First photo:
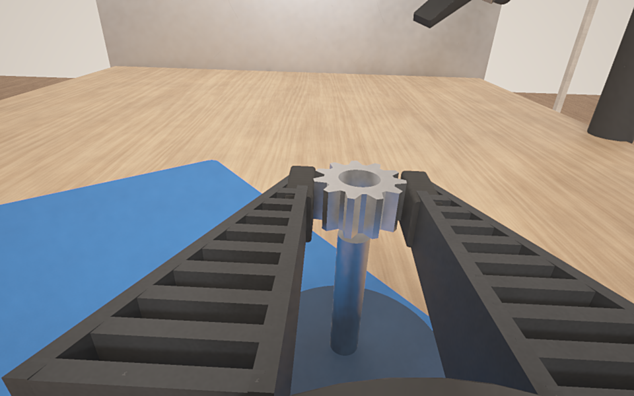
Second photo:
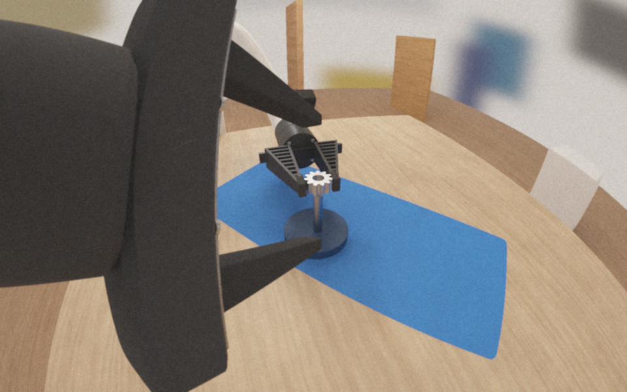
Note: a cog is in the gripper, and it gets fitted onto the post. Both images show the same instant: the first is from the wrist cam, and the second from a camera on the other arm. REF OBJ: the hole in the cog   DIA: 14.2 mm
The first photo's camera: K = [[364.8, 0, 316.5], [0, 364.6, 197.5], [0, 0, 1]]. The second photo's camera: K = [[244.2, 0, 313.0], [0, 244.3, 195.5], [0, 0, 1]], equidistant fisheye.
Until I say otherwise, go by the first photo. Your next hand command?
It's lined up and straight, so guide it straight on.
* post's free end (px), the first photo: [354, 233]
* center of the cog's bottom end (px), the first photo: [356, 214]
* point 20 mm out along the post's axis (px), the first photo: [358, 184]
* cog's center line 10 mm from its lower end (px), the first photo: [358, 189]
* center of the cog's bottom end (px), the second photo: [318, 188]
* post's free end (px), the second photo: [318, 194]
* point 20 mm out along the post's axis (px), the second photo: [318, 179]
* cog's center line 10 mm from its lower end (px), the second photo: [318, 181]
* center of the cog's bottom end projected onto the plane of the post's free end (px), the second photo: [318, 194]
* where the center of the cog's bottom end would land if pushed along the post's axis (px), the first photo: [354, 233]
